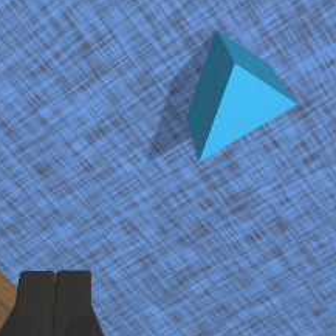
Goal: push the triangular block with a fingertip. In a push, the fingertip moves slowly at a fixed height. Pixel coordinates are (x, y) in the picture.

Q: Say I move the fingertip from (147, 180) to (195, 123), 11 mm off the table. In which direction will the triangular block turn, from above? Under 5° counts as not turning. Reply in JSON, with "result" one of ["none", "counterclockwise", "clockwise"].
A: {"result": "none"}
